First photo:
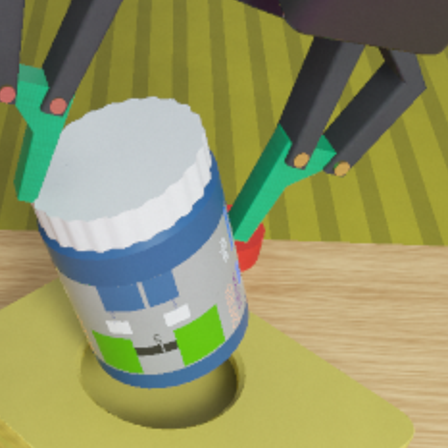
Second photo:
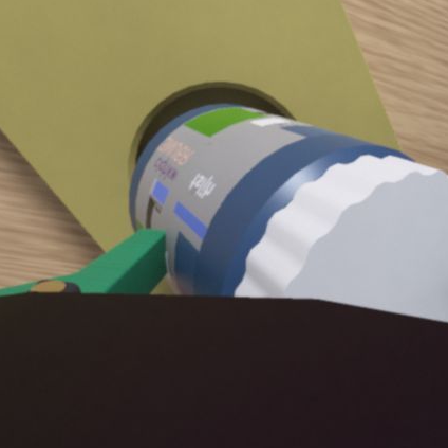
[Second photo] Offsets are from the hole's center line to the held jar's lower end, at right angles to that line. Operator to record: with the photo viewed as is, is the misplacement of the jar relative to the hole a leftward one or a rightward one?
Leftward

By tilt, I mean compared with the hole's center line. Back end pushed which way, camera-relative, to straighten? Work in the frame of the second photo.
Toward the camera.

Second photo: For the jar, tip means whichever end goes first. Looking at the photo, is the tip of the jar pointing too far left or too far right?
It's pointing too far left.

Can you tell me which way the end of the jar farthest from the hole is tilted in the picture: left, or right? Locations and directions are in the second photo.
Right

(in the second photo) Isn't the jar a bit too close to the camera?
No
